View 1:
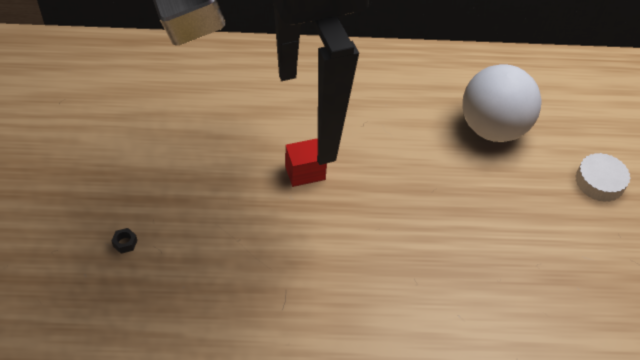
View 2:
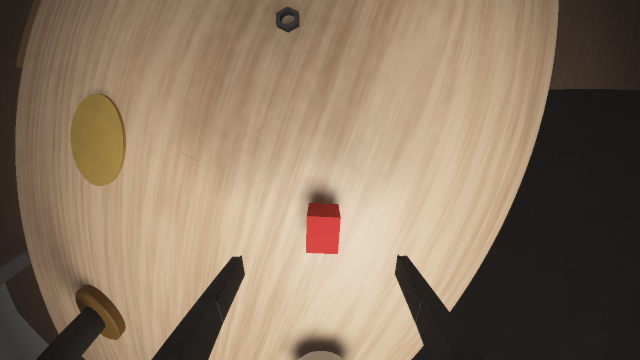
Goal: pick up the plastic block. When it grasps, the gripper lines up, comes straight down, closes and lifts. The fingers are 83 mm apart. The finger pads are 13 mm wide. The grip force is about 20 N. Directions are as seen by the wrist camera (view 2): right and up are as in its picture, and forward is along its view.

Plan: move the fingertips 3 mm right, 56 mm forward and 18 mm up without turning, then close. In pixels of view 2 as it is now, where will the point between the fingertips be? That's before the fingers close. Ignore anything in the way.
(323, 218)

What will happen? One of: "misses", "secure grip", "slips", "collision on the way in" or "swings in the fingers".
secure grip

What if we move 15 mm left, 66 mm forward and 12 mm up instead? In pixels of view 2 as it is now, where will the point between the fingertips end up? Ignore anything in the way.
(299, 224)

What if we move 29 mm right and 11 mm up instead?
(373, 247)
